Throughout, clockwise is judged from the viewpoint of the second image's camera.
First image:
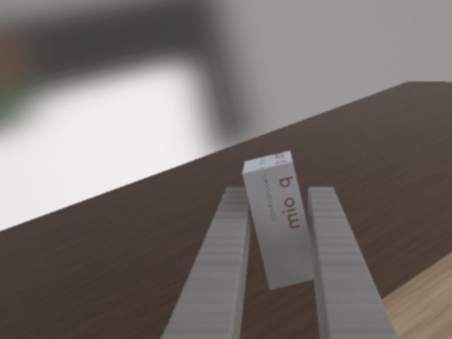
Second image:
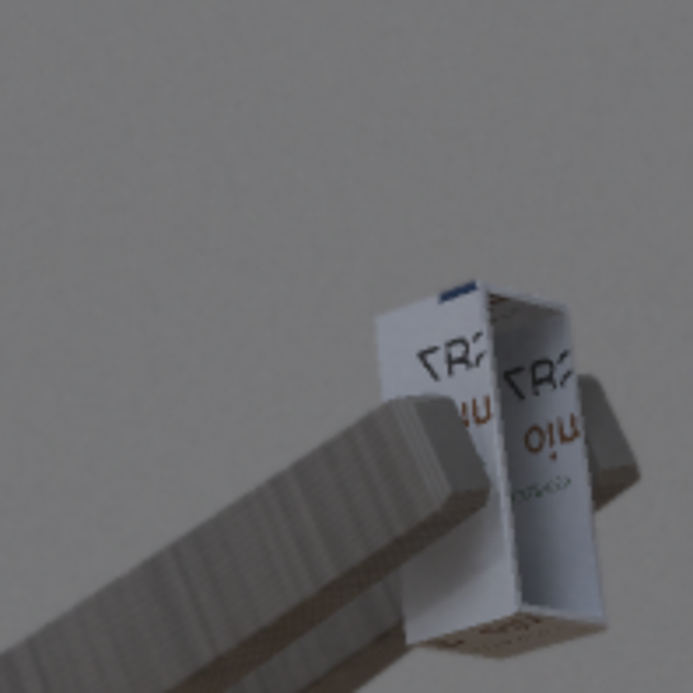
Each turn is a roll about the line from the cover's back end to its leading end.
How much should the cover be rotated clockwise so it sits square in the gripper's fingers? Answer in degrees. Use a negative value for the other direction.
-13.0

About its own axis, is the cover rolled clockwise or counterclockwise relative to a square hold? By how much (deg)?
Clockwise, 13.0°
